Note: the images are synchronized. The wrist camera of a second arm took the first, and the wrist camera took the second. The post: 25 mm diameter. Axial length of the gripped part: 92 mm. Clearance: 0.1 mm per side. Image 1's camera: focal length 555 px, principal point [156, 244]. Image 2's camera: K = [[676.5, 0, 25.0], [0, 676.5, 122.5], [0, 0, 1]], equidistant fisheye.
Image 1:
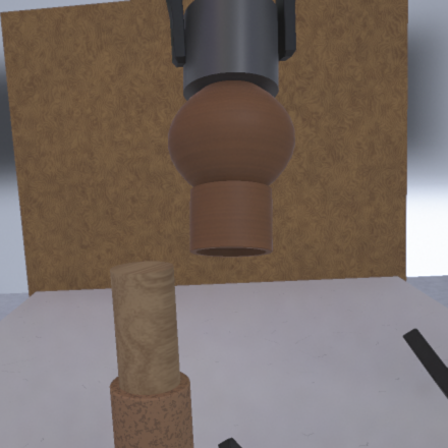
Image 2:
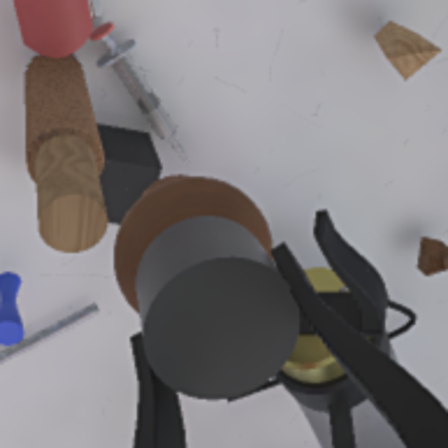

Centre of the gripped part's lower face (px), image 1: [230, 252]
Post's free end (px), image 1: [141, 267]
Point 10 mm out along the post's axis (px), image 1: [140, 242]
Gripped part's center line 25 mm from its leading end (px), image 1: [230, 185]
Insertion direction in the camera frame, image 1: [0.06, 0.99, 0.15]
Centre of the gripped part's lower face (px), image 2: [177, 216]
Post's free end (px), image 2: [73, 224]
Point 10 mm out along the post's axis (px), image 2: [74, 240]
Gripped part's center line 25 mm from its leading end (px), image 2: [186, 238]
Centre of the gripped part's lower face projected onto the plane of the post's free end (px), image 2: [174, 206]
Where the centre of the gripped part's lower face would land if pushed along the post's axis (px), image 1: [231, 270]

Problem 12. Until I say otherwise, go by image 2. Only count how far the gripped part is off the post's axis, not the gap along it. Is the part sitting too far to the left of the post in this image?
No

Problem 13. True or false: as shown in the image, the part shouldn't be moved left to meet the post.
False

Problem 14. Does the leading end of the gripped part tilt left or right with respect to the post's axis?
Right

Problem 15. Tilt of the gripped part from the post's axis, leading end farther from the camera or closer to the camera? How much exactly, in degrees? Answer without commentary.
17° farther

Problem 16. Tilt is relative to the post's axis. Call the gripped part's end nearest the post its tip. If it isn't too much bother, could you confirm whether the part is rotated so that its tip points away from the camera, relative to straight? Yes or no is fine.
Yes

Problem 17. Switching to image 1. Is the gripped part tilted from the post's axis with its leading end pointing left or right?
Left

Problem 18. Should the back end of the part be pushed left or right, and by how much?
Left, 4°
